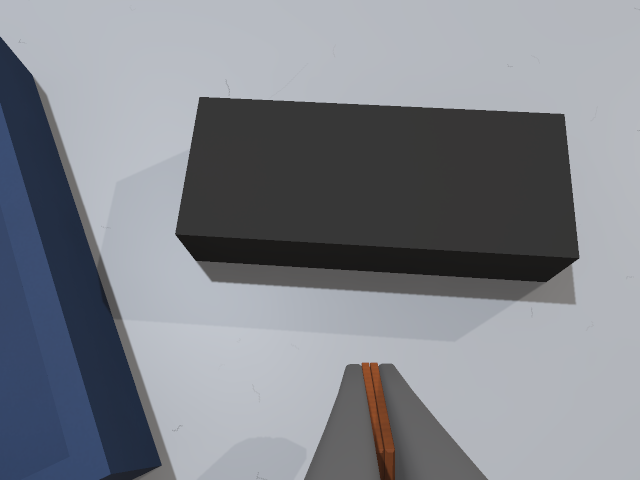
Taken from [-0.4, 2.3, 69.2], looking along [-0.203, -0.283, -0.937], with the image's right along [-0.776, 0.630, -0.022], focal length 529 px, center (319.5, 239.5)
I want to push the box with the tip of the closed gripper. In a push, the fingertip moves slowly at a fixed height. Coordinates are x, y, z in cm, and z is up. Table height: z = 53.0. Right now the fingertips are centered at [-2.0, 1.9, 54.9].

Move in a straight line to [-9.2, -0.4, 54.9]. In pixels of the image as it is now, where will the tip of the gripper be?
[500, 163]

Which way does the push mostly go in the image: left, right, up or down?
up

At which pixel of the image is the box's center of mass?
[373, 189]

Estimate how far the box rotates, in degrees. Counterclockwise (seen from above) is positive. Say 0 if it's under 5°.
29
